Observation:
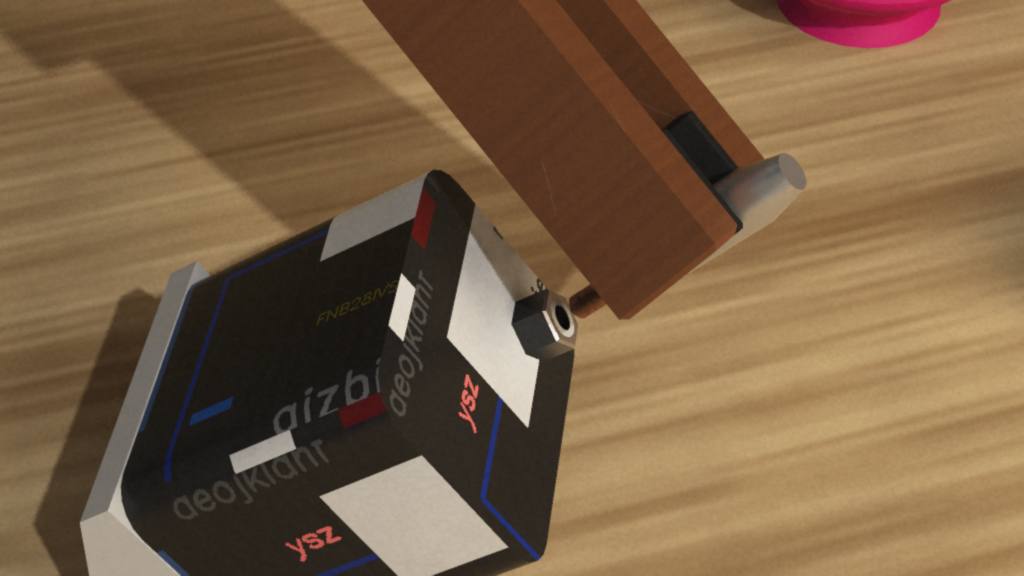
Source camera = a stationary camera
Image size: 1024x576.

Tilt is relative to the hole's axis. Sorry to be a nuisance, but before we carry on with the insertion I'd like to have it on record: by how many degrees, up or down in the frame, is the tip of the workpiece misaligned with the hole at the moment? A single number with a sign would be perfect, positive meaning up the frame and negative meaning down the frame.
-7.8°

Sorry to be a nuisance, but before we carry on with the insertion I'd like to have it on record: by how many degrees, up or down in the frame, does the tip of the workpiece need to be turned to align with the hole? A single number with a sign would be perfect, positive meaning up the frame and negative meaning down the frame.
+7.8°

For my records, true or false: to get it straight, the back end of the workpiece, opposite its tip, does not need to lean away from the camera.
False

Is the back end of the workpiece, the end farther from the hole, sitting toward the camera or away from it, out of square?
Toward the camera

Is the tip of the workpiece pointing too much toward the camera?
No
